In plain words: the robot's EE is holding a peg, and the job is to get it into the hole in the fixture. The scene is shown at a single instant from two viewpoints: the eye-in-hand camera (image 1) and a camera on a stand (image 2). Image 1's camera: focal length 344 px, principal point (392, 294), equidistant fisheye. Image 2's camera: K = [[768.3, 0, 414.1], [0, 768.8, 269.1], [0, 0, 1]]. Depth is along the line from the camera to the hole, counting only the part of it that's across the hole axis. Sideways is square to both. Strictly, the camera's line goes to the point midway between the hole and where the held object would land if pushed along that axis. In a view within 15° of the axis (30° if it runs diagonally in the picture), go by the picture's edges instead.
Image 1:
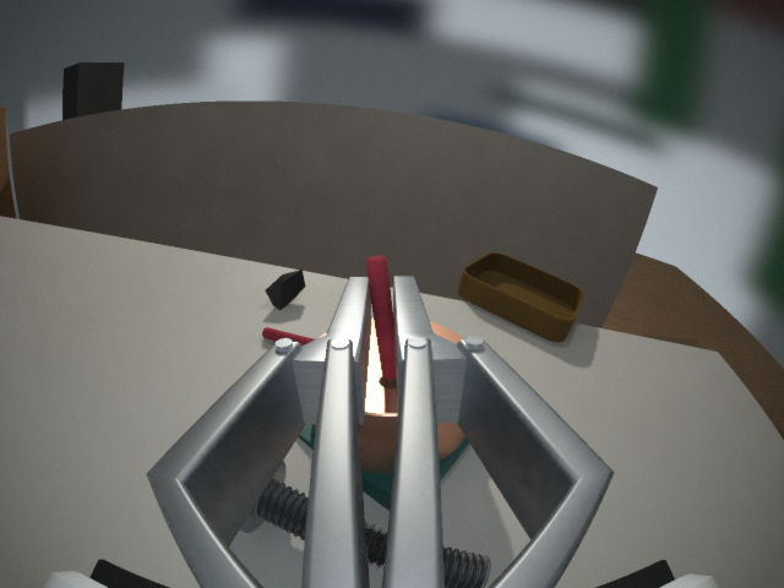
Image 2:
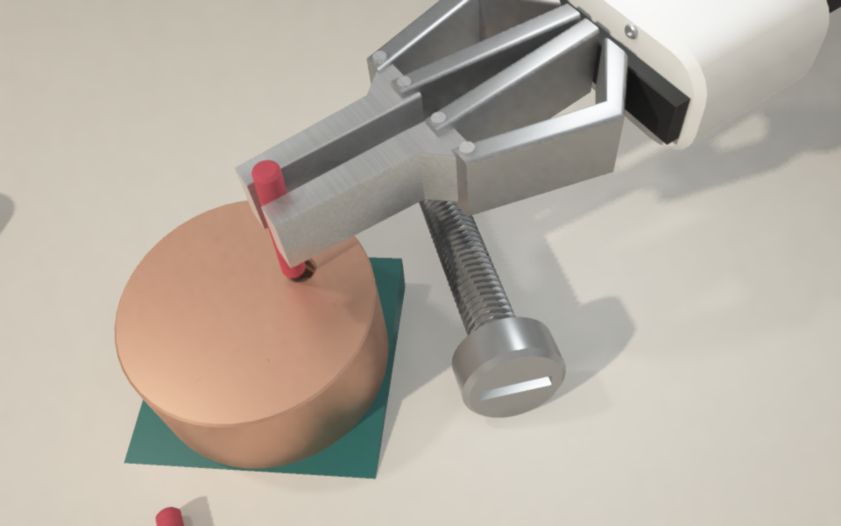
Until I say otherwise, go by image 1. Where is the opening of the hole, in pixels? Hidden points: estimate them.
(390, 381)
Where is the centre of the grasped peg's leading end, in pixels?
(391, 375)
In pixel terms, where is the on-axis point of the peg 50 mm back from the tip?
(378, 275)
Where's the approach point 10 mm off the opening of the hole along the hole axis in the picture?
(390, 363)
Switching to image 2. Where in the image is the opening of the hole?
(300, 269)
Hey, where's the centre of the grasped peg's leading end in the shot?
(293, 269)
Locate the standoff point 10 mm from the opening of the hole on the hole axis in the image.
(294, 253)
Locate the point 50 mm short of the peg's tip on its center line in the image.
(269, 184)
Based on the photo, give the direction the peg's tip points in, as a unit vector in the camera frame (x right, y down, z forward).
[0.00, 0.49, 0.87]
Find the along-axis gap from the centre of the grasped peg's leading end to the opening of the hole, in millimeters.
2 mm
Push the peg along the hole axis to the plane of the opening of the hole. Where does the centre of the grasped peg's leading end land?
(294, 271)
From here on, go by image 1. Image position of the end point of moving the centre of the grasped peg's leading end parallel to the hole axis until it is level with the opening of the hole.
(391, 378)
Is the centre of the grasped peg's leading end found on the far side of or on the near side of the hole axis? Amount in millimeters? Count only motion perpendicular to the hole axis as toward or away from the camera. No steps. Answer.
Far side, 2 mm
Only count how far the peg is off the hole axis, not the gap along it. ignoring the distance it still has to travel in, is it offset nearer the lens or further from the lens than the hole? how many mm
further from the lens, 2 mm
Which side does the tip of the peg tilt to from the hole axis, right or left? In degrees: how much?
Right, 5°
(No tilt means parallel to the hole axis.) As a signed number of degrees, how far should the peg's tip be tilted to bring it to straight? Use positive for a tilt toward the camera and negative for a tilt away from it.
+2°
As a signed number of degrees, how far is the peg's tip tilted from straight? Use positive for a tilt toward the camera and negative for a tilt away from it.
-2°
